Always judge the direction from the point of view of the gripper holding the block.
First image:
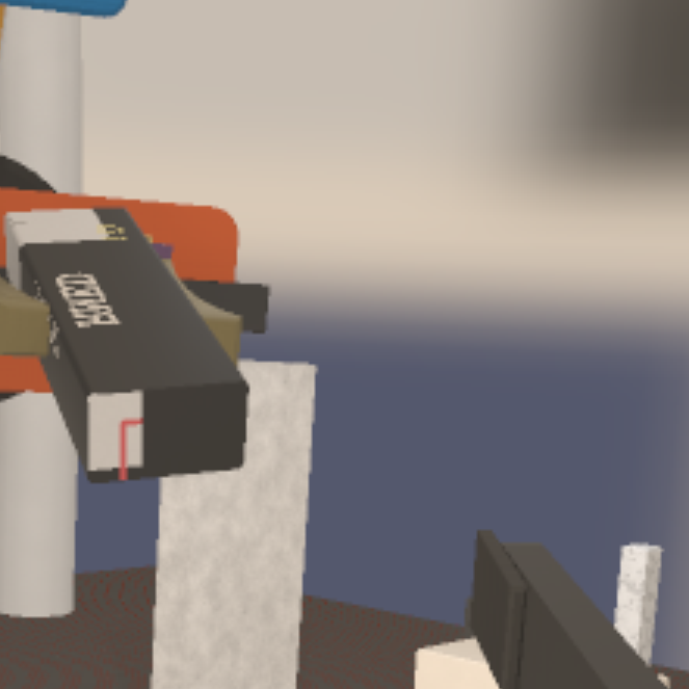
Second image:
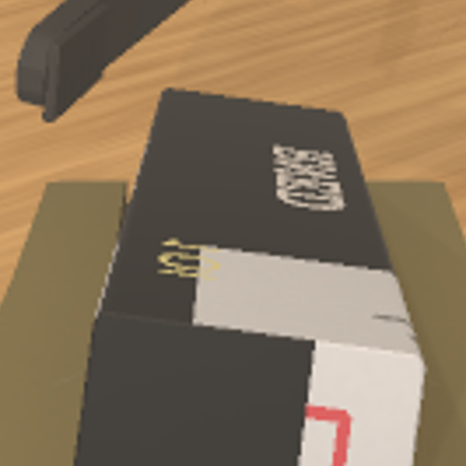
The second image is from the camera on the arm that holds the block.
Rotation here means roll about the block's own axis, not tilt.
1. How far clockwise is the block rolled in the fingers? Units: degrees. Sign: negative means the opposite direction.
+8
